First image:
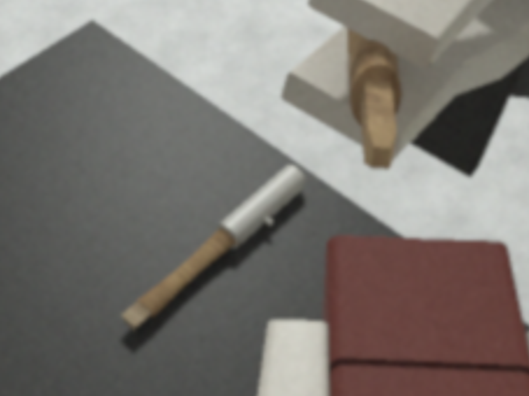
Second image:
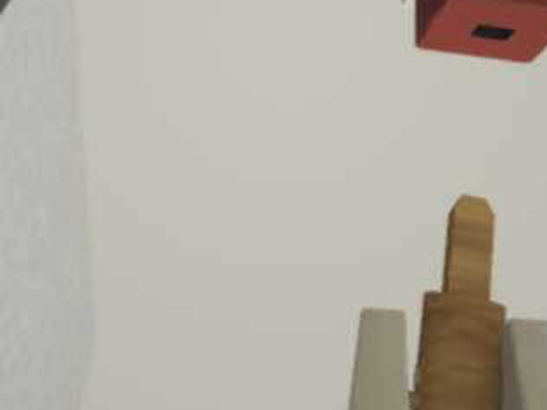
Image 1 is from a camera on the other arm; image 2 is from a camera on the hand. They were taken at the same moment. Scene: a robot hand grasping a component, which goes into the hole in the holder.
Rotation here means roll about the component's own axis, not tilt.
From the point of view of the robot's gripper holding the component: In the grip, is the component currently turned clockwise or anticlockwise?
Clockwise
